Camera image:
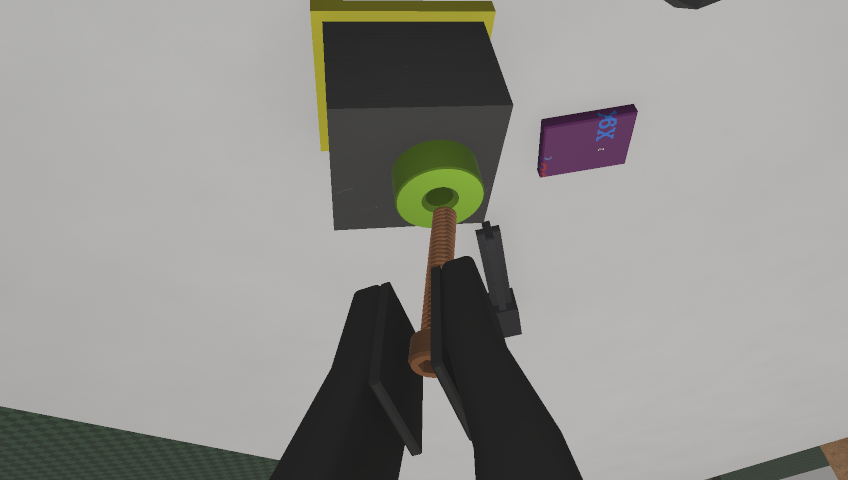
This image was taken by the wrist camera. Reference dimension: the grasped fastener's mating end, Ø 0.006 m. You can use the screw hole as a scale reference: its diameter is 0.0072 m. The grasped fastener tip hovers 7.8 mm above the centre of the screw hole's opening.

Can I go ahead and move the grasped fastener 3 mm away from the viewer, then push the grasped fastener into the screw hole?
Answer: Not yet. Tilt the grasped fastener's rear end 12 degrees to the right and 7 degrees away from the viewer, pivoting on its tip. Then make that move, and guide it straight in.
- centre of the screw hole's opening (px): (440, 200)
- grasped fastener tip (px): (444, 214)
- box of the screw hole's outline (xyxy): [426, 190, 454, 209]
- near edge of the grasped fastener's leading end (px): (443, 205)
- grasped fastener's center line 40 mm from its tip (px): (432, 355)
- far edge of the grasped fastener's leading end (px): (446, 222)
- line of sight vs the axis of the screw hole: 49 degrees
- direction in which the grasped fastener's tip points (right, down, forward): [0.09, -0.73, 0.68]
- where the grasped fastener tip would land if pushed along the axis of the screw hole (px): (440, 191)
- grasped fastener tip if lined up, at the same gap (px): (445, 223)
